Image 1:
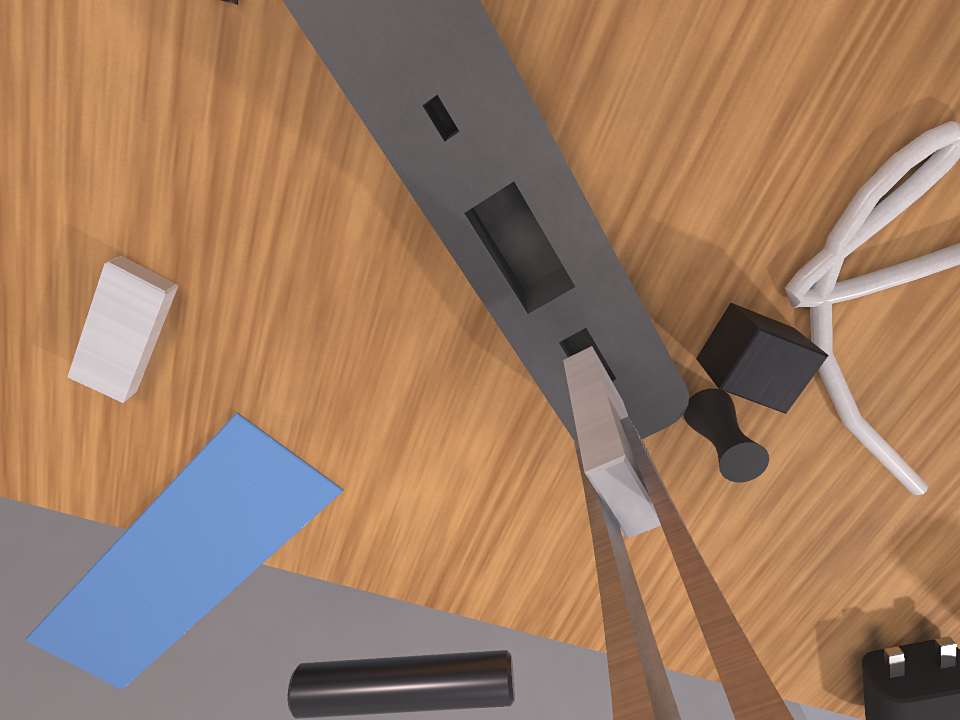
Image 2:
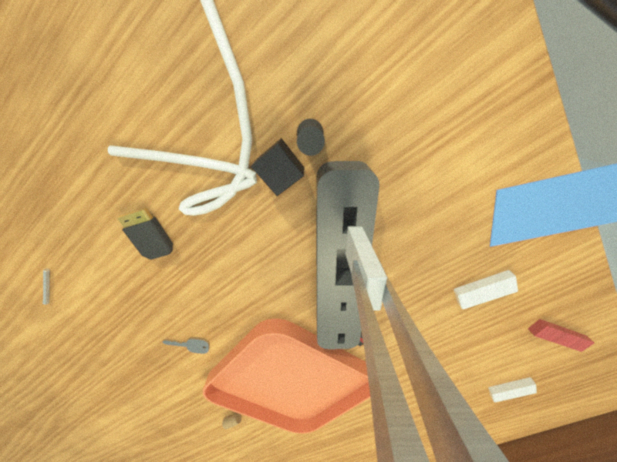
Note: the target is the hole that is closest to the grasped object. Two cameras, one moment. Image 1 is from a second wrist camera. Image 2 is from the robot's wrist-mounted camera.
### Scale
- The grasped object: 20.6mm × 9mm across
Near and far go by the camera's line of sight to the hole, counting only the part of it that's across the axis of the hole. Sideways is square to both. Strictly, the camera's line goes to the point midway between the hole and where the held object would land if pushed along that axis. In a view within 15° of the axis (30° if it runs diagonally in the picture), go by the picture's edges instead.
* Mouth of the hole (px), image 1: [588, 361]
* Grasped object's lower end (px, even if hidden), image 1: [593, 379]
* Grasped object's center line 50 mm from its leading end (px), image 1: [625, 496]
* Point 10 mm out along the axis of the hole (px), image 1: [593, 375]
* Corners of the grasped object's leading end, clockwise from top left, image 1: [566, 359], [590, 348], [619, 399], [596, 409]
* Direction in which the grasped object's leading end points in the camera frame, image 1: [0.04, -0.46, 0.89]
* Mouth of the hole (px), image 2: [349, 220]
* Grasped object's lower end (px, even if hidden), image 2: [353, 240]
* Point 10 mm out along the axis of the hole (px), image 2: [351, 227]
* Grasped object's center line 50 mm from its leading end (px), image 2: [374, 293]
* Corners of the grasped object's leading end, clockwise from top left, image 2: [348, 227], [360, 227], [357, 252], [346, 252]
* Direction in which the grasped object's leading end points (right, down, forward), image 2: [-0.04, -0.48, 0.88]
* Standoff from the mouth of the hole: 0.020 m
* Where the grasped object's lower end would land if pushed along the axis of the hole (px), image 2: [348, 225]
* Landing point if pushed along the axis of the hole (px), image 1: [582, 350]

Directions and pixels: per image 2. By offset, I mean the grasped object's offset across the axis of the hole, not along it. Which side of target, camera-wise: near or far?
Far.

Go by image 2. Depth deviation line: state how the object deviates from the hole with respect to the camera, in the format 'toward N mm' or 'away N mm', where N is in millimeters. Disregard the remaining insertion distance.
away 4 mm

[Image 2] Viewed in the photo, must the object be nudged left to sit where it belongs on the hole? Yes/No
No

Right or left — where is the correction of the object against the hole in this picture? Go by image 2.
Right

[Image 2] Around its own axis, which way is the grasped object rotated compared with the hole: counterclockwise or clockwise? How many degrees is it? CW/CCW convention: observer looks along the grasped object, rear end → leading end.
Clockwise, 1 degree

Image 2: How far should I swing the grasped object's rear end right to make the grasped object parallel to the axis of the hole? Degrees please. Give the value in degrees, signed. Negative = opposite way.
-2

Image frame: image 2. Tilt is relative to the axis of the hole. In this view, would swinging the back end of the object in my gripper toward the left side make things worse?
No

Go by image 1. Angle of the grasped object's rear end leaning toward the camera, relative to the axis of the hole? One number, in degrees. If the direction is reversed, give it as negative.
-1
